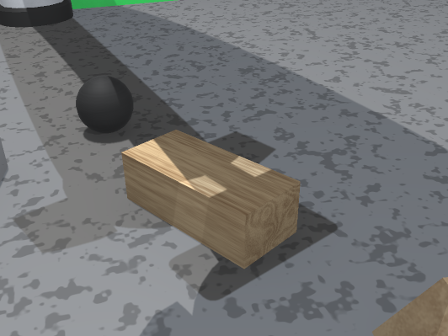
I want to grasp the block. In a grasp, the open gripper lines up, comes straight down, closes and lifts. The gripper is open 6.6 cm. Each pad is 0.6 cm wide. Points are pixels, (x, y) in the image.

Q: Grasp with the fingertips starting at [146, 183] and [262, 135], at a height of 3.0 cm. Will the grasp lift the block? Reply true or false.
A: false
